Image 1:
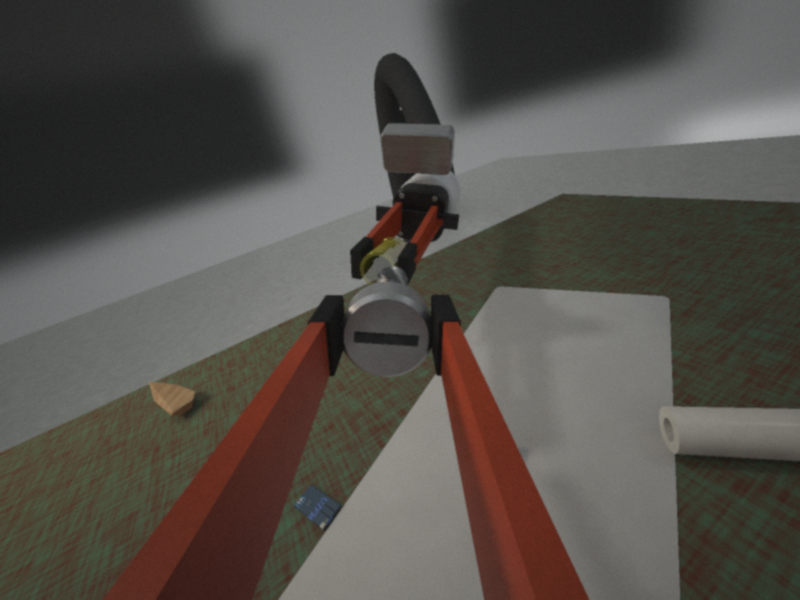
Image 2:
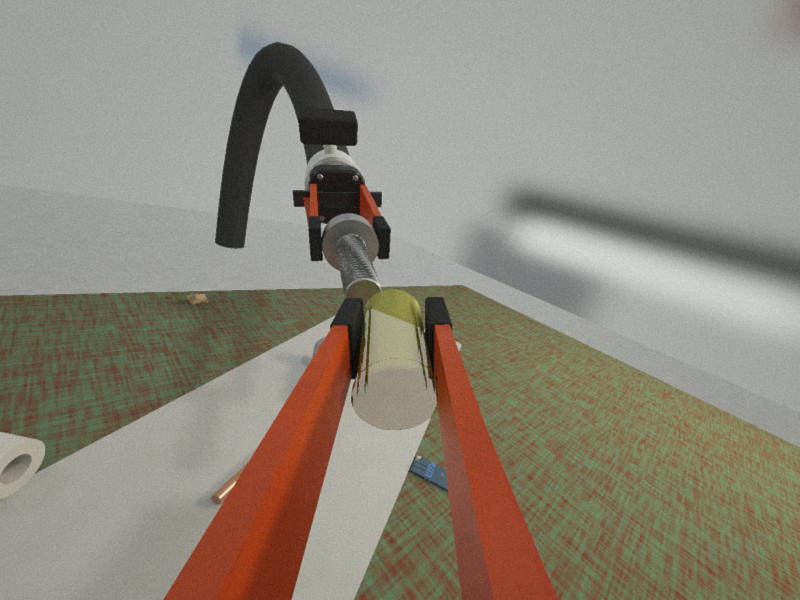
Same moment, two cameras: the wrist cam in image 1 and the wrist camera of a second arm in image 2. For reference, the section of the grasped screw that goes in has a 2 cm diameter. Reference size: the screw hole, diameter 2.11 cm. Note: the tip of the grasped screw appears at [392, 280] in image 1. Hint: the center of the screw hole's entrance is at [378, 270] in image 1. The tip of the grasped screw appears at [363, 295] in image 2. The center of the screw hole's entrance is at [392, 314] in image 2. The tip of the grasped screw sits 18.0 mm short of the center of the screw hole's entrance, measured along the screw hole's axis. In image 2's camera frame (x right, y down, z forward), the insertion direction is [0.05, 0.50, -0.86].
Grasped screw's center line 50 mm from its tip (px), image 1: [389, 308]
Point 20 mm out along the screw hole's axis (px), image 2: [390, 292]
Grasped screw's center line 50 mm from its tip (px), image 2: [353, 256]
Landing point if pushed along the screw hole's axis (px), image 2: [362, 315]
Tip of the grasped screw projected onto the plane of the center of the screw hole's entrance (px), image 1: [397, 272]
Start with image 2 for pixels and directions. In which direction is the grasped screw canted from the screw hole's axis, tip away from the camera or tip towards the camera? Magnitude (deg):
Away, 1°
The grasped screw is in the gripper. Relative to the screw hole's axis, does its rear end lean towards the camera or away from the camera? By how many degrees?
Towards, 1°
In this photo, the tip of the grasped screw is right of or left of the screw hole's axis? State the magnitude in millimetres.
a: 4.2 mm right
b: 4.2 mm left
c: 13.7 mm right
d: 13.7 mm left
d
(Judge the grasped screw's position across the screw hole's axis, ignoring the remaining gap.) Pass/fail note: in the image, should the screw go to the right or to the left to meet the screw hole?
To the right
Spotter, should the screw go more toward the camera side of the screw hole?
Yes
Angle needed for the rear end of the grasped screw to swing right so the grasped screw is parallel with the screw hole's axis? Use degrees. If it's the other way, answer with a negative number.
10
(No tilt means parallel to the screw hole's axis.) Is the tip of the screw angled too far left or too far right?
Too far right
